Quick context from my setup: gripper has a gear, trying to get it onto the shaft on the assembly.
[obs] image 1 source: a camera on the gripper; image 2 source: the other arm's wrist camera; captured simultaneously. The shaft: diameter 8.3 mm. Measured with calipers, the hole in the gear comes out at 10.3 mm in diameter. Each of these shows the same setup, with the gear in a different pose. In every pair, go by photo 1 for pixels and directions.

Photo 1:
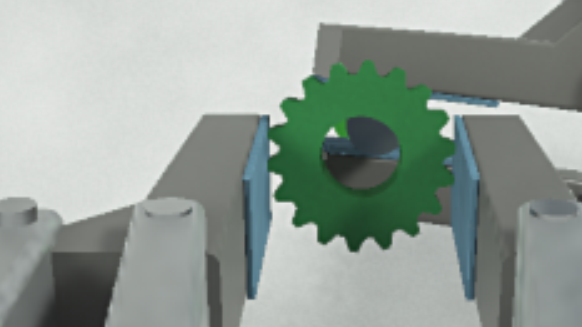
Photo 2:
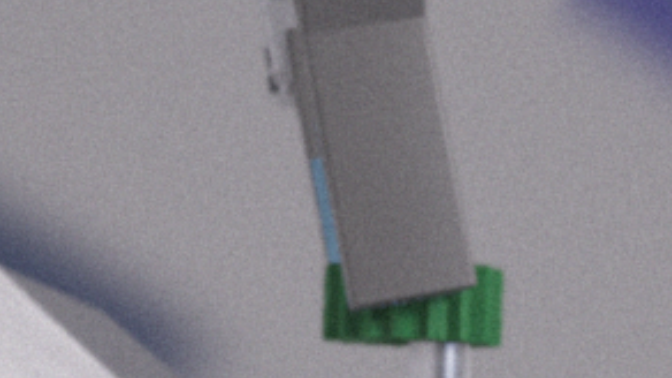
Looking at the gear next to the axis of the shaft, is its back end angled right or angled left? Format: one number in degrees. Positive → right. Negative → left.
0

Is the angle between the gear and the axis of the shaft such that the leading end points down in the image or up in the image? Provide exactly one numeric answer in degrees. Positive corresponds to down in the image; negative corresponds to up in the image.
0

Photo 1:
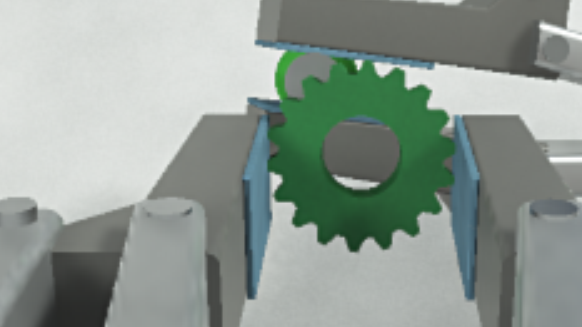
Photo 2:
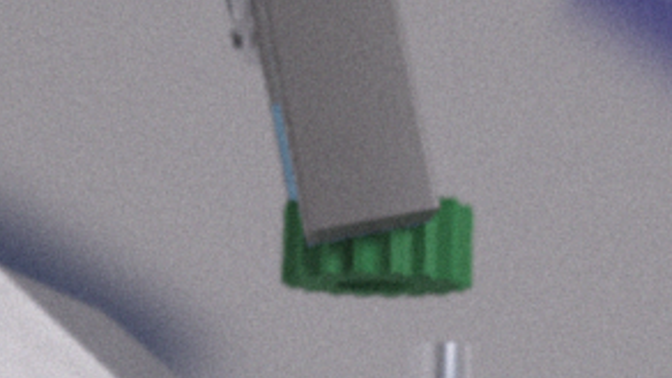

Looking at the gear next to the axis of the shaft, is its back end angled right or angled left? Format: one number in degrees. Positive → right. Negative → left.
-2

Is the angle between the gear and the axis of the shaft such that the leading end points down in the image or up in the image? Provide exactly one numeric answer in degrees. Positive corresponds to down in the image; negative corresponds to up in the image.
-1

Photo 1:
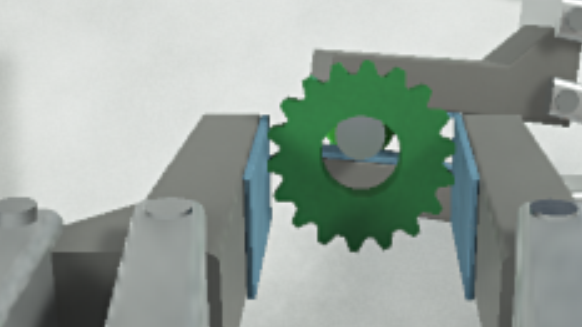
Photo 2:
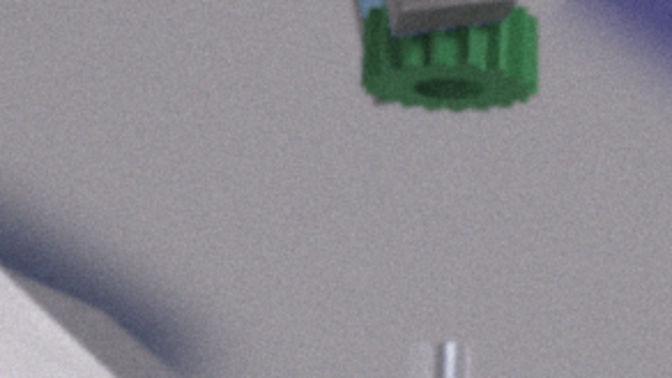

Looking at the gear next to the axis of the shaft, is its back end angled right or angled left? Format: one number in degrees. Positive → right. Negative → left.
0

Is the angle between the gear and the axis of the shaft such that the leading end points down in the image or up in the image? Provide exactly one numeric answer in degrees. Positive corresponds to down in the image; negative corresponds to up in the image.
0

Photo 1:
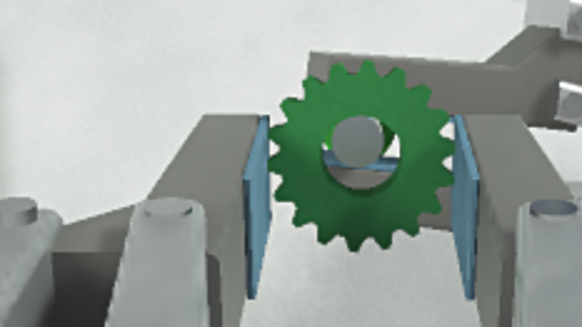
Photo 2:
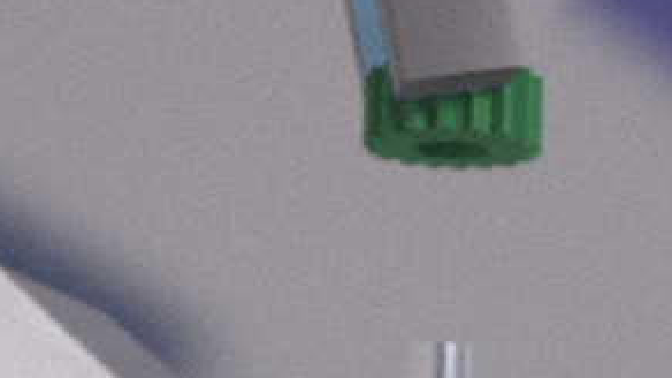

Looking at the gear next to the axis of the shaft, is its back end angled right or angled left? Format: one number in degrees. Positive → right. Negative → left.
0

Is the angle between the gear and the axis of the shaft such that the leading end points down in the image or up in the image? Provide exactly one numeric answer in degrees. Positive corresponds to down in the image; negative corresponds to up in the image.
0
